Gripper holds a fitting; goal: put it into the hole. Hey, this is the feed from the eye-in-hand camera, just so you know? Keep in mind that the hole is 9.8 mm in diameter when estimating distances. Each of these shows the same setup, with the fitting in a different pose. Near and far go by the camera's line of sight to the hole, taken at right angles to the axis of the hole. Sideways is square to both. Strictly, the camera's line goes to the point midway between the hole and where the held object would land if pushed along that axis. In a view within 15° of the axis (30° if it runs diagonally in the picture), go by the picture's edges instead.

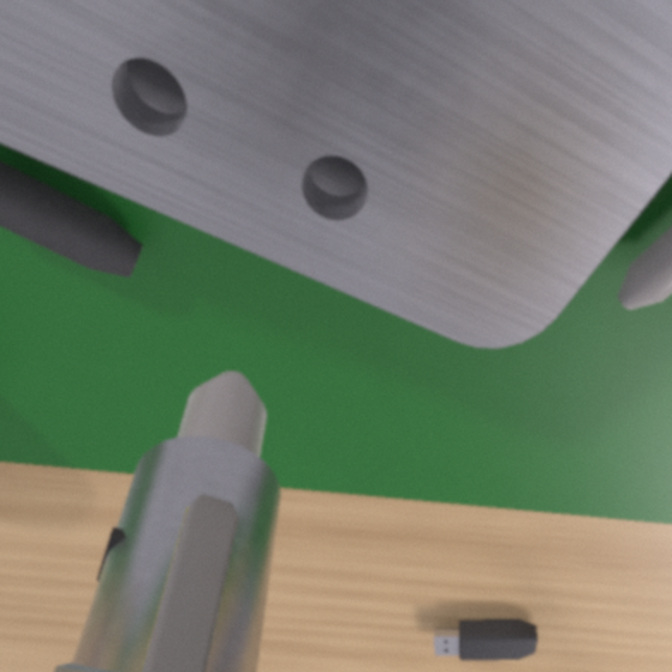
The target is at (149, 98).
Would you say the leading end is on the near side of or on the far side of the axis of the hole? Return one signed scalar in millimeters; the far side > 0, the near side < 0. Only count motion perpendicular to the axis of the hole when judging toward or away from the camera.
+12.5
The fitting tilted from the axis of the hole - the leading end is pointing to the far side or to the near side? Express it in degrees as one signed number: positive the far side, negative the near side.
+3
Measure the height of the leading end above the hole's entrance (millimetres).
32.3

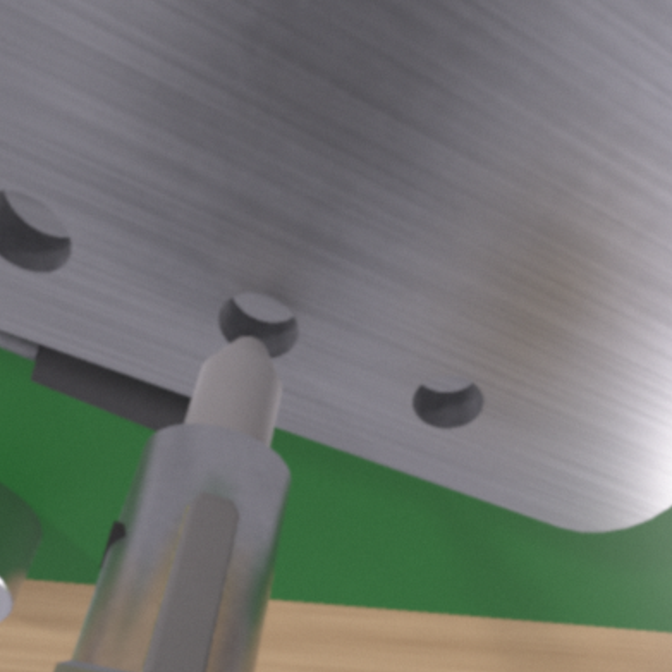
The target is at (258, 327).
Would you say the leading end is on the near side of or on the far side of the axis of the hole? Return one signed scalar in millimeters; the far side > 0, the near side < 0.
+1.8
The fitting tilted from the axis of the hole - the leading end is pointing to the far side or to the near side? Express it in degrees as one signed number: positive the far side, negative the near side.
-6
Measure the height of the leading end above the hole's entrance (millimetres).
2.2

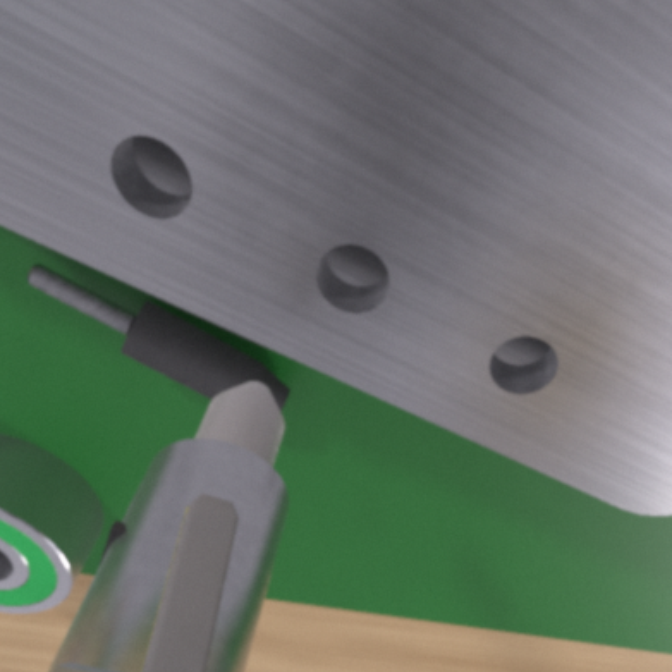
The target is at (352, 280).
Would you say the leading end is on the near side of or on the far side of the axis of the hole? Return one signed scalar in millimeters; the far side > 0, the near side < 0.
+14.0
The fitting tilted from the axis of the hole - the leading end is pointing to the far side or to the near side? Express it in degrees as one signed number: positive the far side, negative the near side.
0
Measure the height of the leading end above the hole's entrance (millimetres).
12.0

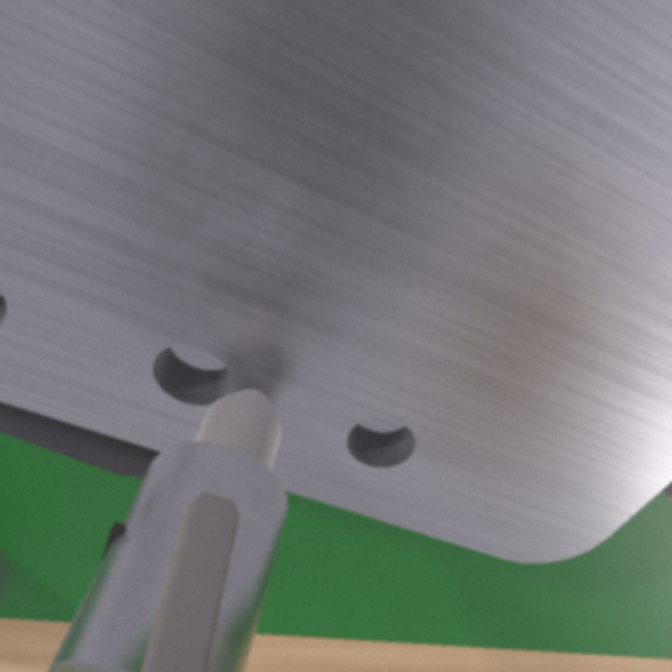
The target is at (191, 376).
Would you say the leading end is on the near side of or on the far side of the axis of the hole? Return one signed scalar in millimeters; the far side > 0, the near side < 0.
+0.7
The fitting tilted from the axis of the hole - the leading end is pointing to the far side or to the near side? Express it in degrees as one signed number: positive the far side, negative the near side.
+4
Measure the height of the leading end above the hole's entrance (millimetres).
0.4

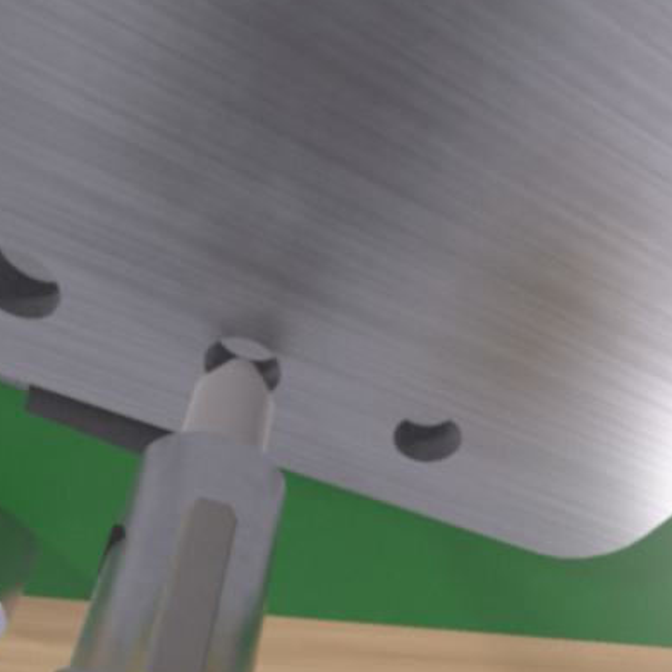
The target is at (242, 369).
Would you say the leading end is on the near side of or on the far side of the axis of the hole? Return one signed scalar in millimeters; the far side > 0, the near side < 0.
0.0
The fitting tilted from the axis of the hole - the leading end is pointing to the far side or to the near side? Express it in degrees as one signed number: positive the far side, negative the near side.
0
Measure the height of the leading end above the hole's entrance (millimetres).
0.3

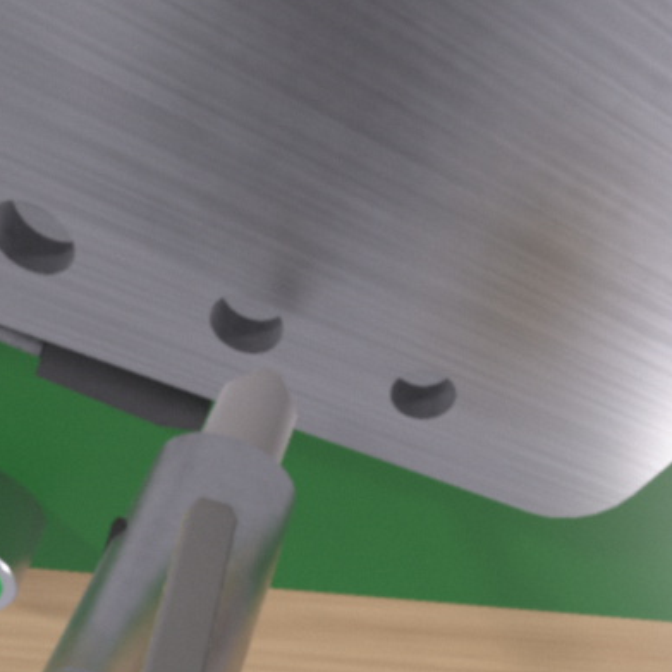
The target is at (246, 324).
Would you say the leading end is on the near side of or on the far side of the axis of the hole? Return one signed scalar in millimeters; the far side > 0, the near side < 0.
+0.5
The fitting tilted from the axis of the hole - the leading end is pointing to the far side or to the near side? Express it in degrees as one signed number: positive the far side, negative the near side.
0
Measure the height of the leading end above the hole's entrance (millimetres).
8.9

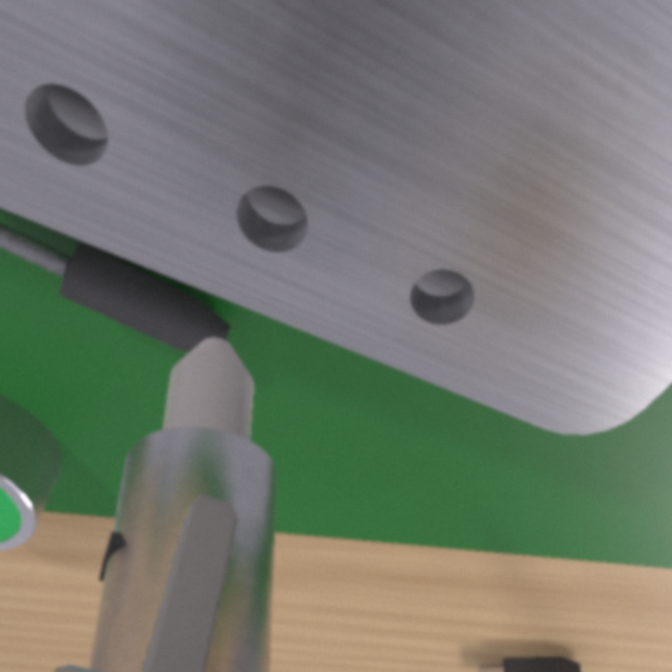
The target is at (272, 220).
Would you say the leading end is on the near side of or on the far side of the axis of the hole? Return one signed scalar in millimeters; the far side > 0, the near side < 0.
+6.1
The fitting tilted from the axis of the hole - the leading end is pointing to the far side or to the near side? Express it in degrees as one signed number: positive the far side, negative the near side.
-3
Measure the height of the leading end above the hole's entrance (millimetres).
22.5

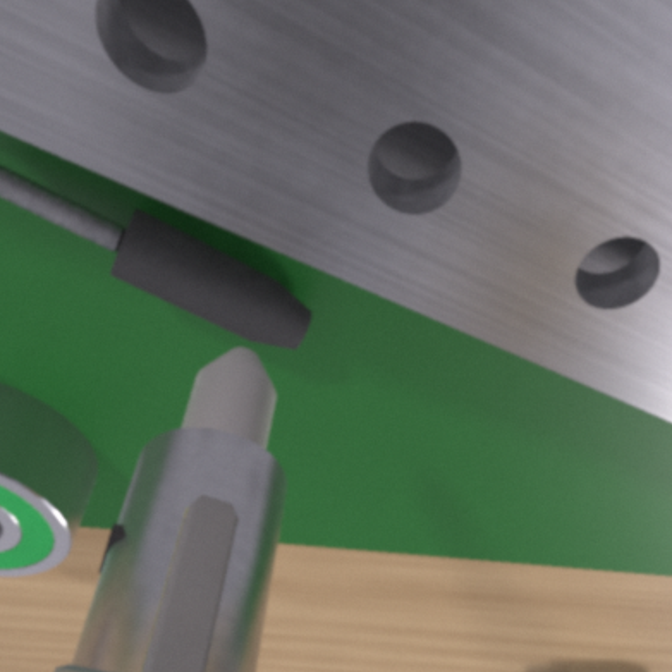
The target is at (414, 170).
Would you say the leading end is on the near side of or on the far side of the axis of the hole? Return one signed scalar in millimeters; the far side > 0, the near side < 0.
+26.6
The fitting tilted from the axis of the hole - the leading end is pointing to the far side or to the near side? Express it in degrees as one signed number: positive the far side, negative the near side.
-2
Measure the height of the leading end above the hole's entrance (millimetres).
4.0
